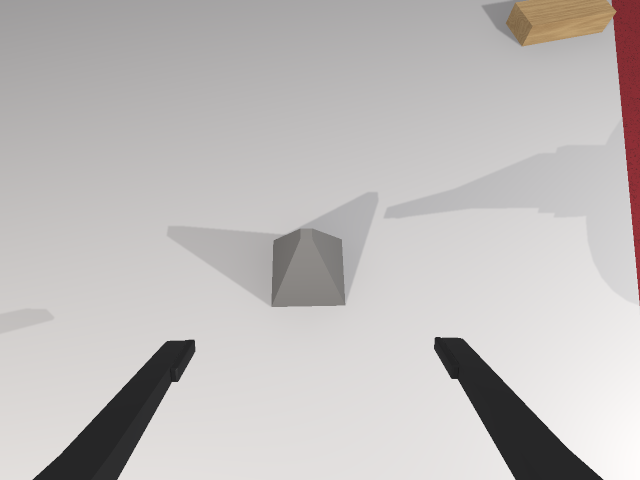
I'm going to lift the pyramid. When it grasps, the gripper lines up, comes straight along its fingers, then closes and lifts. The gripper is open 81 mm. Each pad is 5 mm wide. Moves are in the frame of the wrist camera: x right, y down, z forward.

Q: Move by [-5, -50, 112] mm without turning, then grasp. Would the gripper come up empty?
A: Yes

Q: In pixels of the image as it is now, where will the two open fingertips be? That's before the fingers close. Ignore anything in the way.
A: [243, 215] and [374, 215]

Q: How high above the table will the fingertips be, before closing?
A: 36 mm

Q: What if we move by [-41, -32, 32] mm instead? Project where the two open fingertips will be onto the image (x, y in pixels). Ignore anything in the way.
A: [121, 247] and [315, 246]

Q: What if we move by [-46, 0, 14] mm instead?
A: [85, 335] and [302, 333]

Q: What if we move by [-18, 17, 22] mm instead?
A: [166, 373] and [372, 370]

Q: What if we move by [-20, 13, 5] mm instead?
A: [142, 378] and [373, 376]
